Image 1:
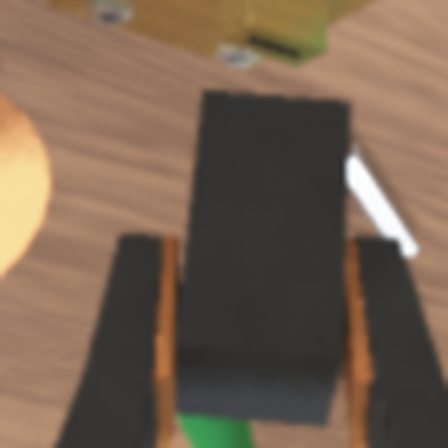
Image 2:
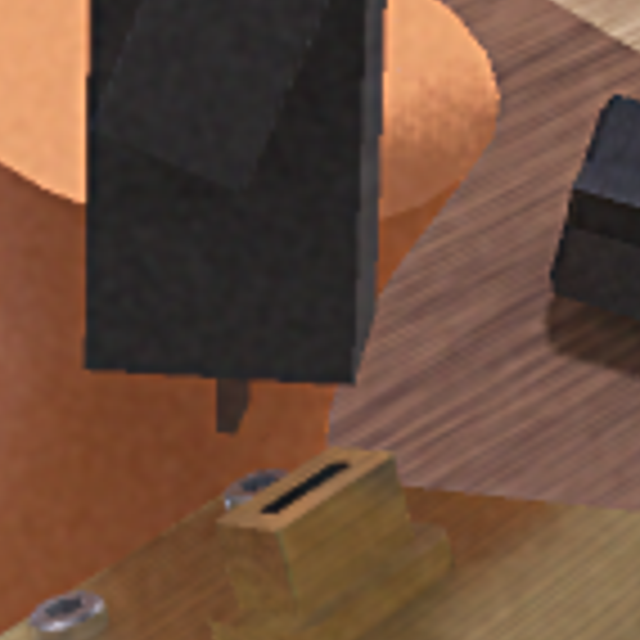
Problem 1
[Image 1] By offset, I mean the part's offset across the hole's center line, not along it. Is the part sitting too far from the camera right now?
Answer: Yes

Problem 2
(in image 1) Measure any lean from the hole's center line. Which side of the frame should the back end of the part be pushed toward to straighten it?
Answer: Right

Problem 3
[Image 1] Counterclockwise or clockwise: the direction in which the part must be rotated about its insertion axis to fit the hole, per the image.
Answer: clockwise

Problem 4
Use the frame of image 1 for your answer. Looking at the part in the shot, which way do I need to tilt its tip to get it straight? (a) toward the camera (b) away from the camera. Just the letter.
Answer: a

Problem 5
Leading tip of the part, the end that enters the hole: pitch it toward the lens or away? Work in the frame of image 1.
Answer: Toward the lens

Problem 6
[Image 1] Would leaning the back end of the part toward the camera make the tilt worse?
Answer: Yes
